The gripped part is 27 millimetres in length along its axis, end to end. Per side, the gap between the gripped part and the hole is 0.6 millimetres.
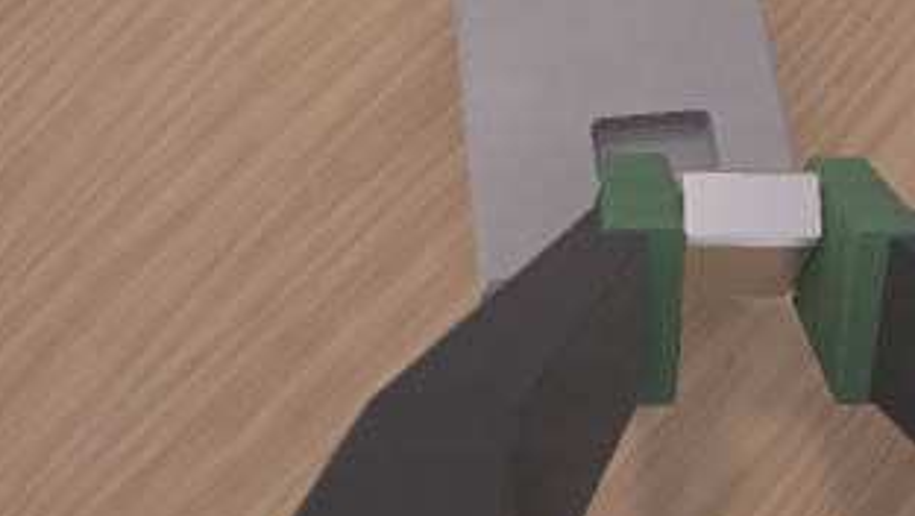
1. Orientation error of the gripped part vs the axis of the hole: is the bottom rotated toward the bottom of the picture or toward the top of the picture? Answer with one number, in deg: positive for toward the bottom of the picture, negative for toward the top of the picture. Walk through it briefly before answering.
Bottom at (726, 265)
20 mm back along its center line: (744, 223)
If it were straight, that would be at (756, 232)
The difference has a component of 9.5 px toward the top of the picture
At about 6.77 px/mm, that's 9.5 / 6.77 = 1.4 mm
Its top leans asin(1.4 / 20) = 4° that way, so its bottom points toward the bottom of the picture
=> 4

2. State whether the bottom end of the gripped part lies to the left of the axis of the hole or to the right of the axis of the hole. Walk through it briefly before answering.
Bottom at (726, 265), hole at (655, 146)
Gap along the axis ≈ 8.0 mm
Pushed straight in, it lands at (715, 276)
Its miss has a component of 56.9 px to the right
Scale that way ≈ 5.75 px/mm
Offset = 56.9 / 5.75 = 9.9 mm
=> Right

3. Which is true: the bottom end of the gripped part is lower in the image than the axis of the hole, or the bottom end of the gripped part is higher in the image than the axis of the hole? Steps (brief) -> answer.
Bottom at (726, 265), hole at (655, 146)
Gap along the axis ≈ 8.0 mm
Pushed straight in, it lands at (715, 276)
Its miss has a component of 129.1 px toward the bottom of the picture
Scale that way ≈ 5.6 px/mm
Offset = 129.1 / 5.6 = 23.1 mm
=> Lower

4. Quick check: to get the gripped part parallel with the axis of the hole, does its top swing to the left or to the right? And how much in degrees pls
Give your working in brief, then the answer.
Bottom at (726, 265)
20 mm back along its center line: (744, 223)
If it were straight, that would be at (756, 232)
The difference has a component of 11.2 px to the left
At about 6.8 px/mm, that's 11.2 / 6.8 = 1.6 mm
Its top leans asin(1.6 / 20) = 5° that way, so its bottom points to the right
=> 5° right

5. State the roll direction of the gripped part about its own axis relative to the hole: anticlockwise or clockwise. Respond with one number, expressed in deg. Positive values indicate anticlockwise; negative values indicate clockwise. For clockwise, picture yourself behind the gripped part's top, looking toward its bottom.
-9

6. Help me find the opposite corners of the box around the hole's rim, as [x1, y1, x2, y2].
[588, 108, 722, 185]

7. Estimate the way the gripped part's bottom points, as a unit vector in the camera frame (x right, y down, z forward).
[-0.01, 0.39, 0.92]
